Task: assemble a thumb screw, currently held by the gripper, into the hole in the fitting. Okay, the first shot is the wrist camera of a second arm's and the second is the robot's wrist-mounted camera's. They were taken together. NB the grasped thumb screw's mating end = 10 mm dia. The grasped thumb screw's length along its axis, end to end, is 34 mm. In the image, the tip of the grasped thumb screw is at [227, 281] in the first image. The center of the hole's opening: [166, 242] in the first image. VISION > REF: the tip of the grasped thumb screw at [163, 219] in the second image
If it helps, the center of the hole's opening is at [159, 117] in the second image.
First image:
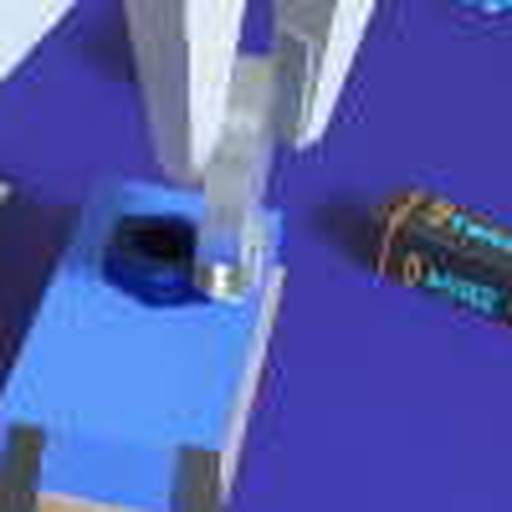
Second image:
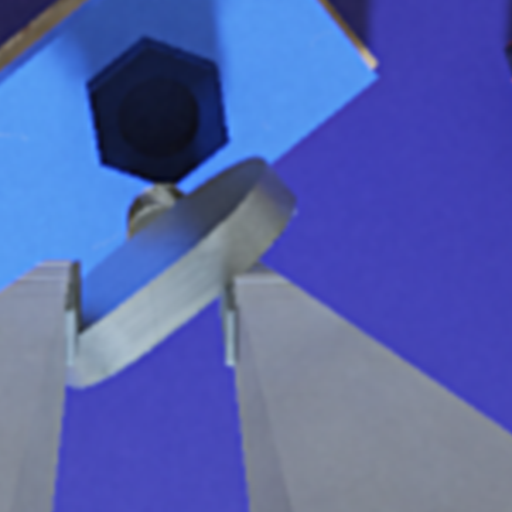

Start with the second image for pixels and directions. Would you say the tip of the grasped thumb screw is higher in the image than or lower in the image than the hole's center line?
Lower
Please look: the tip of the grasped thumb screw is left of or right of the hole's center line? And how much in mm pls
Right, 0.5 mm
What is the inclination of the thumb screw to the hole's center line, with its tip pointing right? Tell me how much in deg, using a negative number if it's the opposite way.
4
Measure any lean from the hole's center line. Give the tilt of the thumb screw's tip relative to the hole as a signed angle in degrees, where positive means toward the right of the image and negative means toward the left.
+4°
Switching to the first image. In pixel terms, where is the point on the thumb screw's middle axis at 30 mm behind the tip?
[246, 112]
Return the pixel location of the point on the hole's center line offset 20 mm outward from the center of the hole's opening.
[182, 130]
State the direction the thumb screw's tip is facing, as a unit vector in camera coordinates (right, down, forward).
[0.00, 0.74, 0.68]
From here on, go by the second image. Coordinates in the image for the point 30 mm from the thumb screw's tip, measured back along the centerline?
[165, 291]
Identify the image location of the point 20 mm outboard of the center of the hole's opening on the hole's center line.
[171, 151]
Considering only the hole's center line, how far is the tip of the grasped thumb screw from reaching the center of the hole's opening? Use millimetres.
0.5 mm
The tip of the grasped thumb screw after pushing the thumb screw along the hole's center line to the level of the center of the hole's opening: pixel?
[163, 218]
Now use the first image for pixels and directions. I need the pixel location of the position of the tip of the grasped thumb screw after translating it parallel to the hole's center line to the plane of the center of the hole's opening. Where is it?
[226, 284]
